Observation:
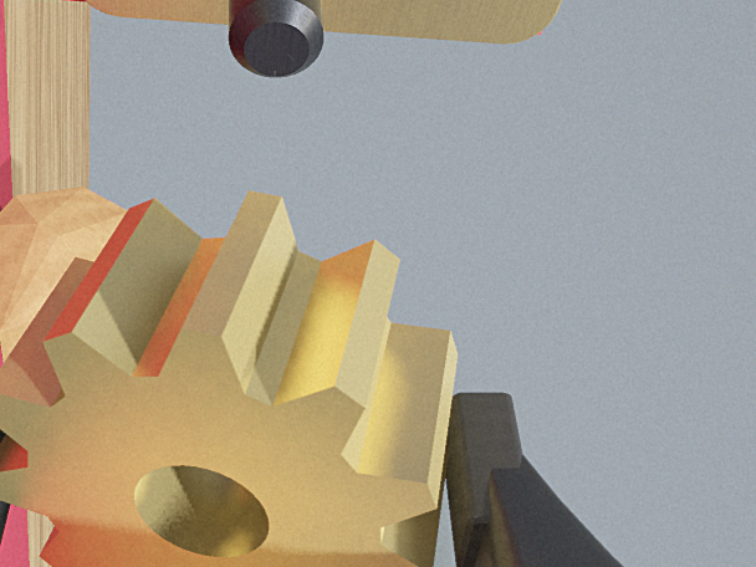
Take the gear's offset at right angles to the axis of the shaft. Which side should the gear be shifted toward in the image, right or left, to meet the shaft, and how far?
Right, 3.7 mm
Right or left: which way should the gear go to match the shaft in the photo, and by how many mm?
Right, 3.7 mm
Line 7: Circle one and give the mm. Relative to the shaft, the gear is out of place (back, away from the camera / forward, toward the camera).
Back, away from the camera, 2.3 mm
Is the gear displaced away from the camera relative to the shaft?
Yes
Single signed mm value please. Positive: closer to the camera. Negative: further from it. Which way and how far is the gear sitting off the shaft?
-2.3
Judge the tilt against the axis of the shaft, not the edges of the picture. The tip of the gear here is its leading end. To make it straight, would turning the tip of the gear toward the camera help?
Yes
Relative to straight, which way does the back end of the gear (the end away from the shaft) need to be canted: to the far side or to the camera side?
Far side
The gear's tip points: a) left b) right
b
